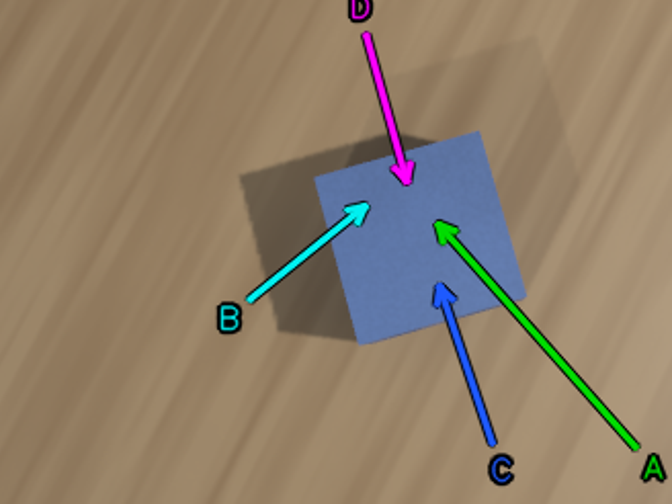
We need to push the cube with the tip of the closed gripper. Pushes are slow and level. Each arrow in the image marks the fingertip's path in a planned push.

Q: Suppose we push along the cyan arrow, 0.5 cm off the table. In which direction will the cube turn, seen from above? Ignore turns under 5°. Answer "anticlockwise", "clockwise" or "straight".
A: clockwise
